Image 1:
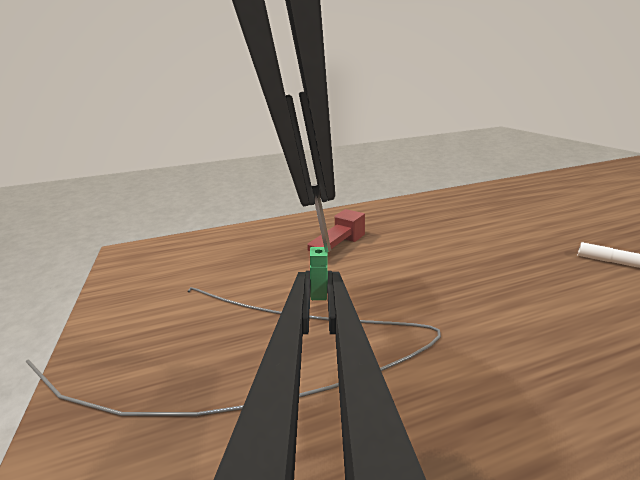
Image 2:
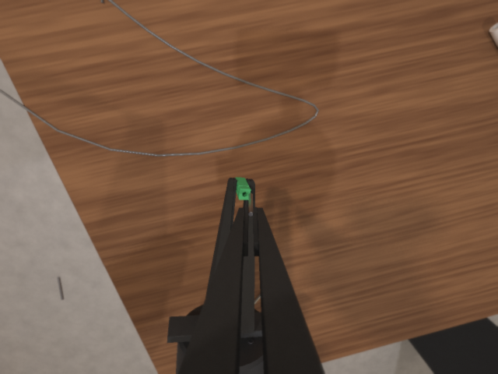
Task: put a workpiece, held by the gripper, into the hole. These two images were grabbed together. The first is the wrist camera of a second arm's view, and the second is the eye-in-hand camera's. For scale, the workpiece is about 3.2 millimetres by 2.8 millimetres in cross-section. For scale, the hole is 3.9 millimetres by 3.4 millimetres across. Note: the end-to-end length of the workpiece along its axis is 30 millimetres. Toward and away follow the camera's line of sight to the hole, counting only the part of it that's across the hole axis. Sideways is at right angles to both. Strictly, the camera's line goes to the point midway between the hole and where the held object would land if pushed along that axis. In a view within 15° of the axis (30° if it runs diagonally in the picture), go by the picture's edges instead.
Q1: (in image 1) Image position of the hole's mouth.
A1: (318, 251)
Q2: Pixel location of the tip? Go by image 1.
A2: (328, 250)
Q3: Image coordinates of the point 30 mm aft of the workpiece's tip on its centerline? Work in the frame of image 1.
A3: (314, 185)
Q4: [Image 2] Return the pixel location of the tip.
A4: (250, 194)
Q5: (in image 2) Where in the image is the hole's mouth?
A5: (244, 194)
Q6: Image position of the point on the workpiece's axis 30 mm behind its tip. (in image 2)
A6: (250, 214)
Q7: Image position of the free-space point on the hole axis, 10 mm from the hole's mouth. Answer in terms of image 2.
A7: (247, 200)
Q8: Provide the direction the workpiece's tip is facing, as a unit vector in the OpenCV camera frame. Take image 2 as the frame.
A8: [0.00, -0.35, 0.94]
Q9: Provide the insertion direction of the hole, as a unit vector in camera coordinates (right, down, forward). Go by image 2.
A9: [-0.18, -0.37, 0.91]
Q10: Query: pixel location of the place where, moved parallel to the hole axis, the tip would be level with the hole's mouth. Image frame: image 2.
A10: (250, 194)
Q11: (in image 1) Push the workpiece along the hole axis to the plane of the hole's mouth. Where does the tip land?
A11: (328, 251)
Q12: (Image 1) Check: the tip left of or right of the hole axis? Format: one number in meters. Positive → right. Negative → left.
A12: 0.0041
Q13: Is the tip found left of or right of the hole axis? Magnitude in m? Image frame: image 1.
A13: Right, 0.0041 m
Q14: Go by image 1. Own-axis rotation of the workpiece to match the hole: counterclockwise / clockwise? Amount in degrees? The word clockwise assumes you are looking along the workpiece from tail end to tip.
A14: Unclear from this view: probably between 53.0 deg clockwise and 1.0 deg counterclockwise. A closer look or another angle would help.
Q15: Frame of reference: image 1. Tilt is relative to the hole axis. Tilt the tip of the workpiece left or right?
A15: Left
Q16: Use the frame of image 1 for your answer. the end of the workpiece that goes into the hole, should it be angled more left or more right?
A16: left
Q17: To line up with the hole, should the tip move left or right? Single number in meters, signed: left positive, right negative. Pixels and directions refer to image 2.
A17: 0.0036
